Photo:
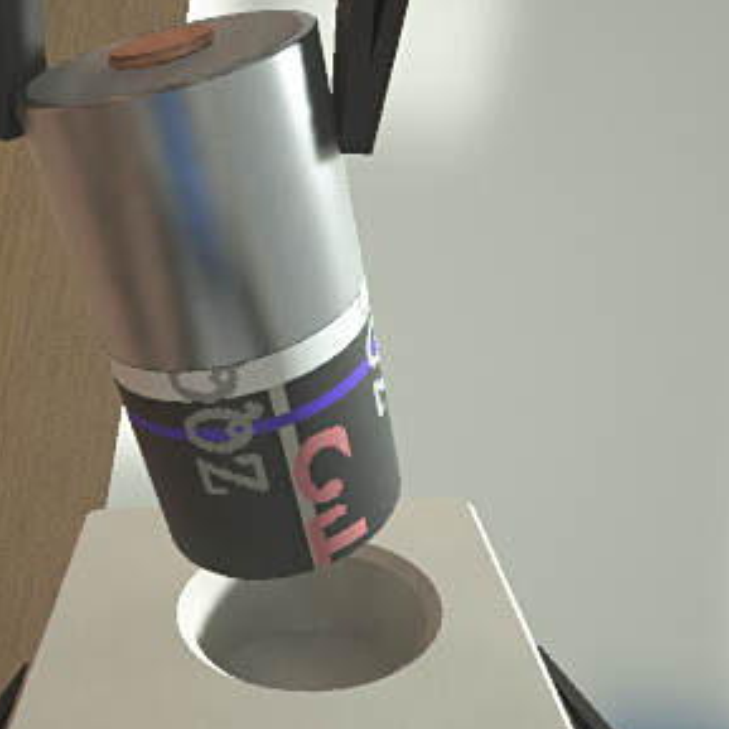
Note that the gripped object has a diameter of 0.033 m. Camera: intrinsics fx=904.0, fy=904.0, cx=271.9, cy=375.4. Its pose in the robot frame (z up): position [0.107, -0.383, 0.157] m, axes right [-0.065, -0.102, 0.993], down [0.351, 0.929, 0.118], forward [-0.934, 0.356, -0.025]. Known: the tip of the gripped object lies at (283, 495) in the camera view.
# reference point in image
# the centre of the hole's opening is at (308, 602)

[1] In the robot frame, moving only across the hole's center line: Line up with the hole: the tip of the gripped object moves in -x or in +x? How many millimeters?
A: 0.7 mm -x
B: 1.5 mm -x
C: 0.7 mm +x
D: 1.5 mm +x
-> D
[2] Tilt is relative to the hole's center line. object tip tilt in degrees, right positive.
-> 10
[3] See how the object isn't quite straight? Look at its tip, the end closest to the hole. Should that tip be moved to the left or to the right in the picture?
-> Left
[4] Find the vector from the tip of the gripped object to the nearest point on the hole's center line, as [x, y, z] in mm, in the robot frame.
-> [1.5, -0.4, 3.3]
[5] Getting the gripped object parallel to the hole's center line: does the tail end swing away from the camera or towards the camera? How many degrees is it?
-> away, 11 degrees
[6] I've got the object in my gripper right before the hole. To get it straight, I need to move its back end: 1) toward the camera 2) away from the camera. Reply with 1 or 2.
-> 2
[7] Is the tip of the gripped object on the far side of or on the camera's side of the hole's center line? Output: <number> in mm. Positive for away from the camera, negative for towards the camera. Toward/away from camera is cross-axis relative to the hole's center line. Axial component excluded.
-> +1.6
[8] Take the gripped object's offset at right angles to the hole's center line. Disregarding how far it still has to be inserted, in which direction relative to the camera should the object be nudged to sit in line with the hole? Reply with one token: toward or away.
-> toward
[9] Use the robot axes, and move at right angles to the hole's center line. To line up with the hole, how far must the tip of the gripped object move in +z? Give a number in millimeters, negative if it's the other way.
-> +3.3
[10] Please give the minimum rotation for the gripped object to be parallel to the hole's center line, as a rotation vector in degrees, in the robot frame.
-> [-10, 2, -12]
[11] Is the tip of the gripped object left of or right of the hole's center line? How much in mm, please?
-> left, 3.2 mm
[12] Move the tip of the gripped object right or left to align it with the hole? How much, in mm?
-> right, 3.2 mm
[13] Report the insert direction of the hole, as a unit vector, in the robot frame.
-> [0.00, 0.99, 0.13]
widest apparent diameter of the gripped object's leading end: 236 px
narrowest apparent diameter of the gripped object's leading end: 149 px
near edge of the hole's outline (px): (312, 681)
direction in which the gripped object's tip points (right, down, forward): [0.21, 0.83, 0.51]
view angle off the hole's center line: 55 degrees
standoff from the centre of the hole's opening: 16.6 mm
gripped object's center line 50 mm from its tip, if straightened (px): (272, 125)
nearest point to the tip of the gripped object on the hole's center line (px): (306, 500)
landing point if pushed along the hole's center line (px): (286, 596)
